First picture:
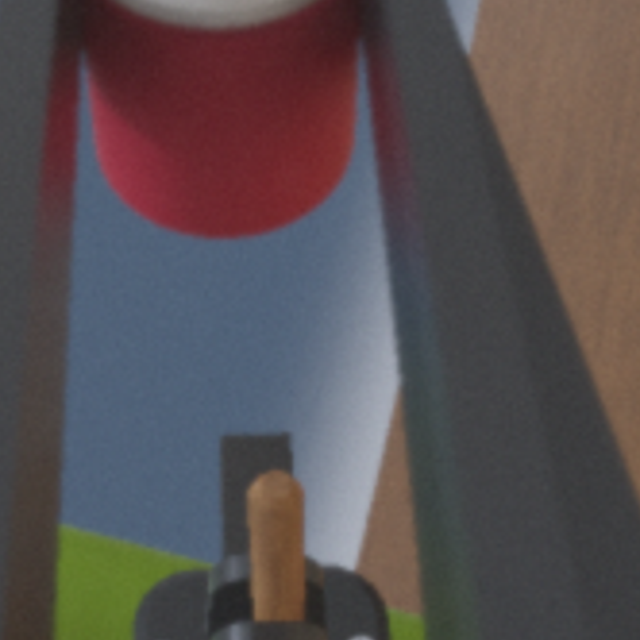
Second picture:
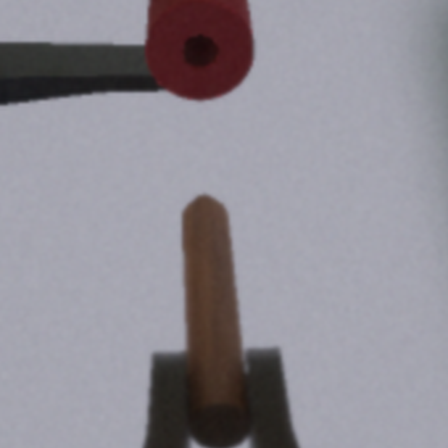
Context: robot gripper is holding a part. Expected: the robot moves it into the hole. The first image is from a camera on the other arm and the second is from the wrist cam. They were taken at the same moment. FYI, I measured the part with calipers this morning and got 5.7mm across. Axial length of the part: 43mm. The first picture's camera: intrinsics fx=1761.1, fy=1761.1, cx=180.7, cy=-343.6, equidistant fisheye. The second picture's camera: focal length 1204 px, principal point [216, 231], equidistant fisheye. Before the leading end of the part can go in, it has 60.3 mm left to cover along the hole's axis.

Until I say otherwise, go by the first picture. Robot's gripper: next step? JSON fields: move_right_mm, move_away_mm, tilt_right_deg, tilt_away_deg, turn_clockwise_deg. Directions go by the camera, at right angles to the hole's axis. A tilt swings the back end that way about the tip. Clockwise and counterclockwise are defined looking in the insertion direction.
{"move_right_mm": -4.1, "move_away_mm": 0.0, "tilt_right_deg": -1, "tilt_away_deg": -1, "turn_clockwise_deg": 0}

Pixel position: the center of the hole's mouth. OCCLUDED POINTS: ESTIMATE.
[224, 134]

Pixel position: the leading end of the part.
[276, 484]

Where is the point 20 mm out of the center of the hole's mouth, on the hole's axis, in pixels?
[229, 278]

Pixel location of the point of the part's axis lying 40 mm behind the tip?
[278, 614]

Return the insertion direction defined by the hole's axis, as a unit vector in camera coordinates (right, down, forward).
[-0.04, -0.78, -0.62]

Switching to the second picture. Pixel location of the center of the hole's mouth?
[200, 51]

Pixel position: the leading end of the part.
[204, 205]

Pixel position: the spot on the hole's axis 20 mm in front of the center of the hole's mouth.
[201, 100]

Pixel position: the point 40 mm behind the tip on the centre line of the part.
[218, 405]

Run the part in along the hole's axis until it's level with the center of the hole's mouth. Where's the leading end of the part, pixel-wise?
[198, 29]

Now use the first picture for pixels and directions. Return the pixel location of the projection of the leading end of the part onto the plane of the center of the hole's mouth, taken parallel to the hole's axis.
[281, 133]
